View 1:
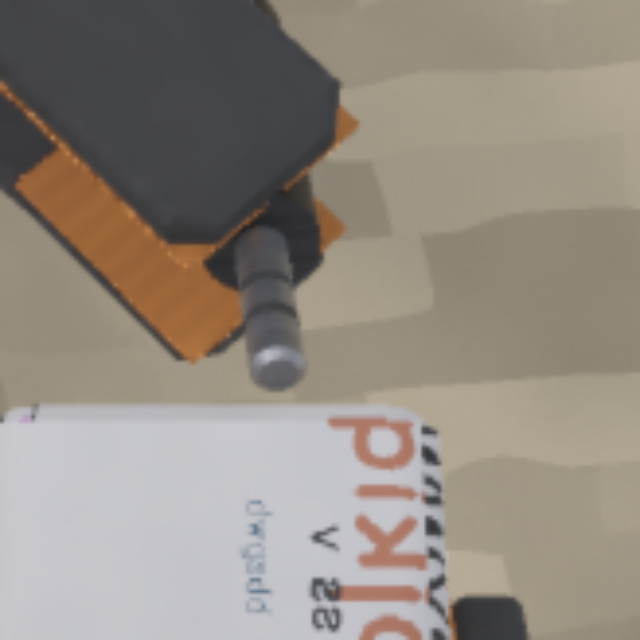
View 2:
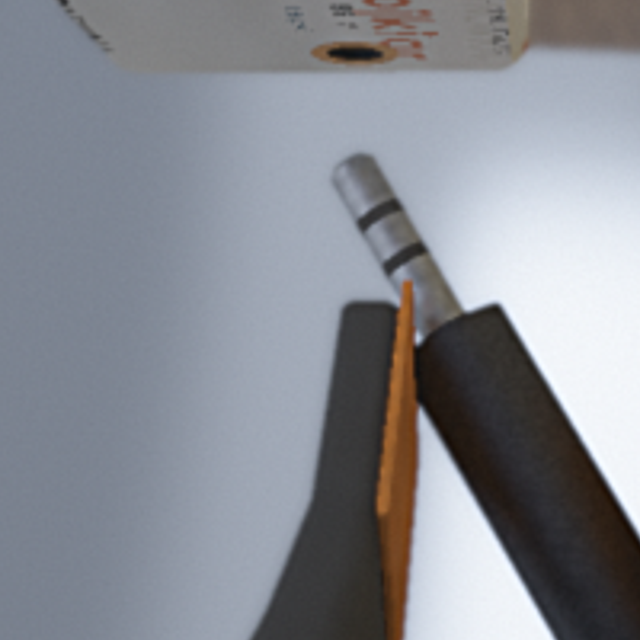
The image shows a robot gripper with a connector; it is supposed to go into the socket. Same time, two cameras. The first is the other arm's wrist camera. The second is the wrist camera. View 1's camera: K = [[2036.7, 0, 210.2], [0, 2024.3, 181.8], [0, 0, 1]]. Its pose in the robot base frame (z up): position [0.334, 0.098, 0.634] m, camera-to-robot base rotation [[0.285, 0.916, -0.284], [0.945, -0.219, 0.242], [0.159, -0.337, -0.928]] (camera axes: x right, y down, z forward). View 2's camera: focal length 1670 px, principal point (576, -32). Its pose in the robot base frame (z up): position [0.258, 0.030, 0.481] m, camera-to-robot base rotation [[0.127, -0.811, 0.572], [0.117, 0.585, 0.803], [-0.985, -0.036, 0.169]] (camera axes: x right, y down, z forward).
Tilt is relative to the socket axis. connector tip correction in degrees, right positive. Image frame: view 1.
-5
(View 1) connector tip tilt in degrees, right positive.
5
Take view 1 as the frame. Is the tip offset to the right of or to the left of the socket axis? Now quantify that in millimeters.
1 mm left
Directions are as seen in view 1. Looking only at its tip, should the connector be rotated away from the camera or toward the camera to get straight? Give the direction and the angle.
Away from the camera, 31°
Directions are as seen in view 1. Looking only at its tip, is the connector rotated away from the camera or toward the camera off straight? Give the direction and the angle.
Toward the camera, 31°
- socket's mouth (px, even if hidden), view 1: (298, 505)
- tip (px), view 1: (278, 375)
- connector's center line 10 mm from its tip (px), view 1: (264, 279)
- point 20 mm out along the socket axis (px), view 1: (292, 199)
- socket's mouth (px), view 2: (355, 53)
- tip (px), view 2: (348, 162)
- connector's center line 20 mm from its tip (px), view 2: (495, 412)
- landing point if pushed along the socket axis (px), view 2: (352, 49)
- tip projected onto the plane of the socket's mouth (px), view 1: (280, 505)
